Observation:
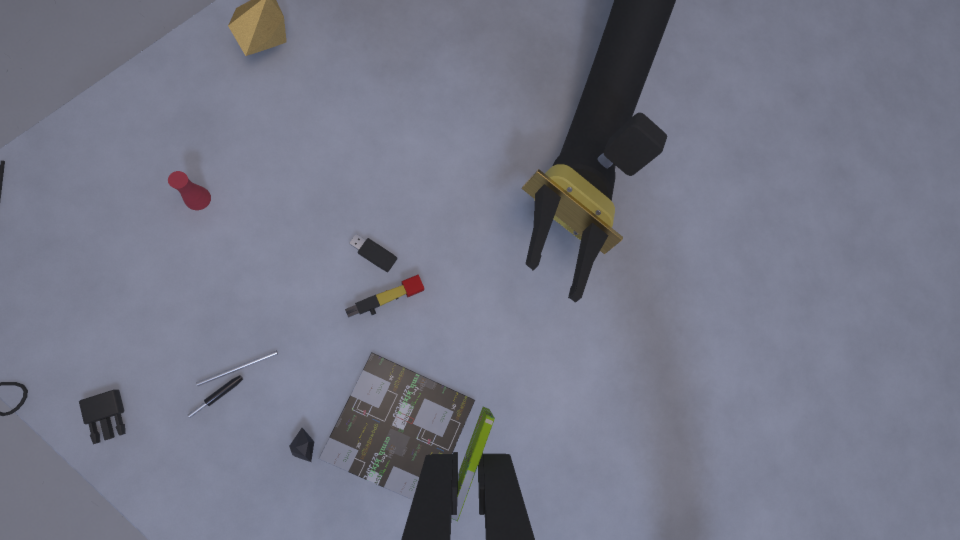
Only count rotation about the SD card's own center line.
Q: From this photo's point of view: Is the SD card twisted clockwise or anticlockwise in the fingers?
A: clockwise
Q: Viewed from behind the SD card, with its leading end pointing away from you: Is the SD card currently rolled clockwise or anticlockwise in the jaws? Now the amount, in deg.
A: clockwise, 21°
